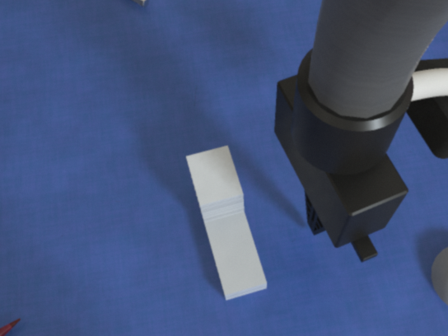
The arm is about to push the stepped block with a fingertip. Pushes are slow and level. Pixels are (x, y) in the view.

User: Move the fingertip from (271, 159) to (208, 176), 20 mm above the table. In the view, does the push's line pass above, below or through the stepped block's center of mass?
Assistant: Above it

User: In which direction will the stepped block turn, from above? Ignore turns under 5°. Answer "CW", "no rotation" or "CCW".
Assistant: CCW
